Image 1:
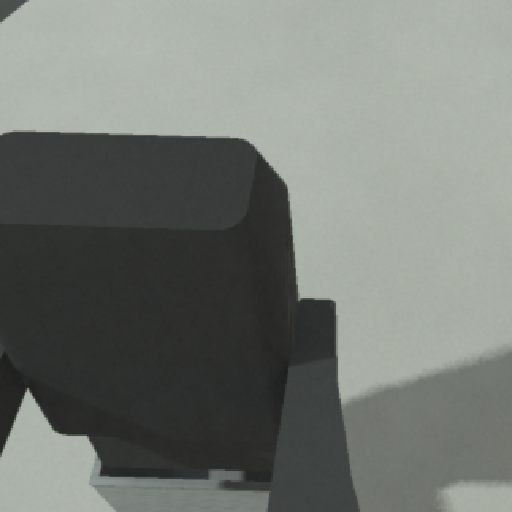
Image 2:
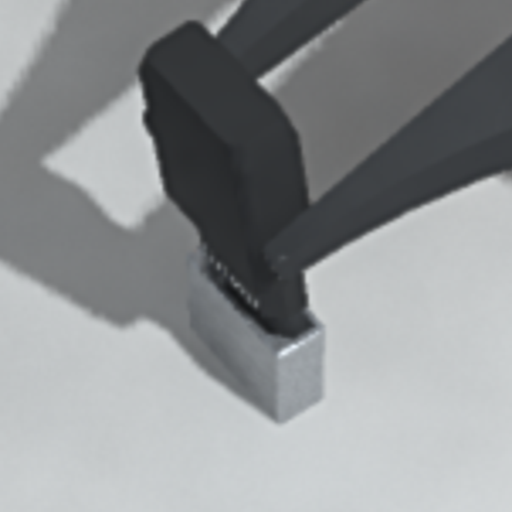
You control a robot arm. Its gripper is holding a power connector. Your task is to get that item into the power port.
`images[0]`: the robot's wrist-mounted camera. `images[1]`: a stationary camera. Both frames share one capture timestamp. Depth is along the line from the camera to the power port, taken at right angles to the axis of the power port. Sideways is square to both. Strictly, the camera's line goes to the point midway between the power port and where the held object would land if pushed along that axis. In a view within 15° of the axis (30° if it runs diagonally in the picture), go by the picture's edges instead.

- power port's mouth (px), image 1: (191, 450)
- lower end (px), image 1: (198, 442)
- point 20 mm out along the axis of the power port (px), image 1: (163, 397)
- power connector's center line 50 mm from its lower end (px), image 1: (122, 208)
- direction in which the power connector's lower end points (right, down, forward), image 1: [-0.02, 0.70, 0.71]
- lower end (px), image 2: (249, 271)
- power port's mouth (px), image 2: (255, 290)
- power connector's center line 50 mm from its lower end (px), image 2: (216, 98)
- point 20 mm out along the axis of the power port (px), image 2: (253, 217)
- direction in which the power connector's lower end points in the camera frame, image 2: [0.16, 0.57, 0.81]
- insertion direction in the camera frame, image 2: [0.07, 0.62, 0.78]
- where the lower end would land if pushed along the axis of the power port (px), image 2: (249, 284)
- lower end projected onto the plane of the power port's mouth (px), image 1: (202, 450)
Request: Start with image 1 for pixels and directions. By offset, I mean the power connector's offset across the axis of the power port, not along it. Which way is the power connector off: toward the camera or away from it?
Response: Toward the camera, 0.9 mm.
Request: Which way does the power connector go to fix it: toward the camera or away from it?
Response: Away from the camera, 0.9 mm.
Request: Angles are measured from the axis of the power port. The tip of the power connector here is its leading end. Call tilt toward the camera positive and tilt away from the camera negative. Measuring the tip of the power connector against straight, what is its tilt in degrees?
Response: +4.9°
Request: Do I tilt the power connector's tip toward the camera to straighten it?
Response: No.
